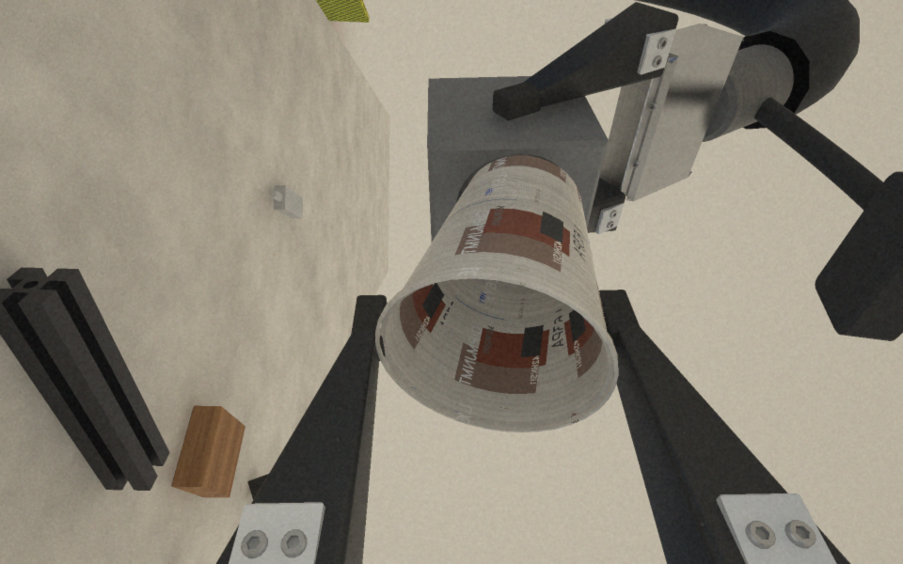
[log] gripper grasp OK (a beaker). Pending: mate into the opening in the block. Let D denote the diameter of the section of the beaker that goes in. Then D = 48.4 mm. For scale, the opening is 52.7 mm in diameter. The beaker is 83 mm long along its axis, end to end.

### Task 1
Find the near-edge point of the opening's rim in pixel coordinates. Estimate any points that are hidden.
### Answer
[503, 156]
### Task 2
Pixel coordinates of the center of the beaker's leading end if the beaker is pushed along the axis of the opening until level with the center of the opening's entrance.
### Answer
[516, 187]
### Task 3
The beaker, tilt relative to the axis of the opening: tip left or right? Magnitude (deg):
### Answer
Right, 13°
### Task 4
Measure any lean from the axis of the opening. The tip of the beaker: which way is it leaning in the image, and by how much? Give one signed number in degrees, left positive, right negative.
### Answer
-13°
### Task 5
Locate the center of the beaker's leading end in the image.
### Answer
[521, 208]
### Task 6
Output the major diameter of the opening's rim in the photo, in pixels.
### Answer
118 px
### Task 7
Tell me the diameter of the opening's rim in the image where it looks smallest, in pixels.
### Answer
94 px
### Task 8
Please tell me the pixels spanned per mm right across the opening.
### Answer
2.2
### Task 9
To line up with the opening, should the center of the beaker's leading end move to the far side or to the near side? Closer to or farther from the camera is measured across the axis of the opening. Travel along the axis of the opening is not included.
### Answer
Far side
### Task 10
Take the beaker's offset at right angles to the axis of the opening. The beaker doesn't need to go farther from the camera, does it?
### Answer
Yes, it does.
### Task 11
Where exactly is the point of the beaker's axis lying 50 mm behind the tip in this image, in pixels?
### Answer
[505, 290]
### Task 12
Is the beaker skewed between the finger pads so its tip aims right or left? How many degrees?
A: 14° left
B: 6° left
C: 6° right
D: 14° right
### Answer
D
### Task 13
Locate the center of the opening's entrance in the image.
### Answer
[513, 206]
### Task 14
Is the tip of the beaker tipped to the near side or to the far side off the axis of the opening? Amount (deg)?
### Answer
Far side, 5°
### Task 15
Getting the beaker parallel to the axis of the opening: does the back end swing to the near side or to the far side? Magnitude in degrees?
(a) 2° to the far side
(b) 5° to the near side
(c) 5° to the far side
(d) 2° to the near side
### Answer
c
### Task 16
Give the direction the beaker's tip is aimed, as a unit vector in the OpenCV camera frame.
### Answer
[0.23, -0.68, 0.70]
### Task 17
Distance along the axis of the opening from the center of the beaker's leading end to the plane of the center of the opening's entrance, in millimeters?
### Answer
16.1 mm
